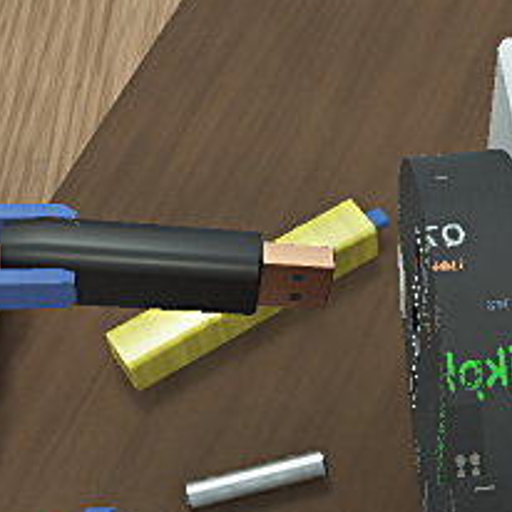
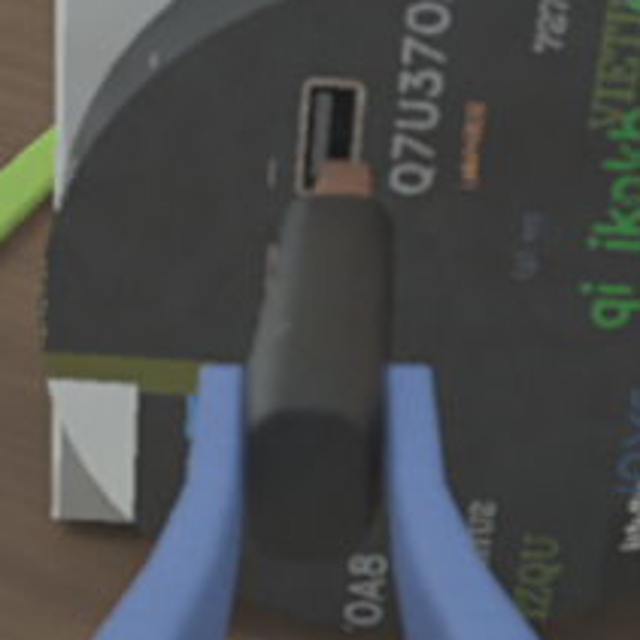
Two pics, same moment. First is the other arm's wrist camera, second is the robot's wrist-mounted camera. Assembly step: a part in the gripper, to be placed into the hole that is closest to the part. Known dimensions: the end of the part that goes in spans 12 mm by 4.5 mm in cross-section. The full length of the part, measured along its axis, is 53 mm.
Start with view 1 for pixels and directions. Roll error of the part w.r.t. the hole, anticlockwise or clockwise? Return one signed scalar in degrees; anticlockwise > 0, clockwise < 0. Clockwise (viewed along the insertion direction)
4
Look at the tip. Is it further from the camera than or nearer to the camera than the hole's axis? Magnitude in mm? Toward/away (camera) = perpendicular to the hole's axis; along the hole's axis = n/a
nearer, 1 mm
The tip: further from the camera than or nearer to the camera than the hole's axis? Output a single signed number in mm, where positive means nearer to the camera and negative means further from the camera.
1
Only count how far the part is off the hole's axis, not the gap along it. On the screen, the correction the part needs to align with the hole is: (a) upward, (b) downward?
(a) upward
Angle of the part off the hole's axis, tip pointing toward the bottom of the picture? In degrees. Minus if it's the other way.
9
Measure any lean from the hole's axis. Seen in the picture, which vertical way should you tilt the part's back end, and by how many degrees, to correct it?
Down, 9°
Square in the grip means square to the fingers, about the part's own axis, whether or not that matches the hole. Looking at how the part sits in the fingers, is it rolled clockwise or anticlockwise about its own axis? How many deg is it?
0 deg
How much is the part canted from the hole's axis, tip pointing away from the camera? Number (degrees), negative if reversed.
7
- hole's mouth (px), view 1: (418, 262)
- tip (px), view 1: (329, 279)
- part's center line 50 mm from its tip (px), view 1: (22, 258)
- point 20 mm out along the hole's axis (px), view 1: (301, 273)
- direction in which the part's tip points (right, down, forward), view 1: [0.98, 0.05, 0.19]
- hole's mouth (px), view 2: (329, 139)
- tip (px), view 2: (344, 221)
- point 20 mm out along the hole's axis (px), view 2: (328, 243)
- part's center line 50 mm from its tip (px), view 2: (309, 467)
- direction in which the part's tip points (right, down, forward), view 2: [0.06, -0.30, 0.95]
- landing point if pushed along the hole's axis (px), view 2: (344, 143)
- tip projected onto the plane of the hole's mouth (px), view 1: (419, 270)
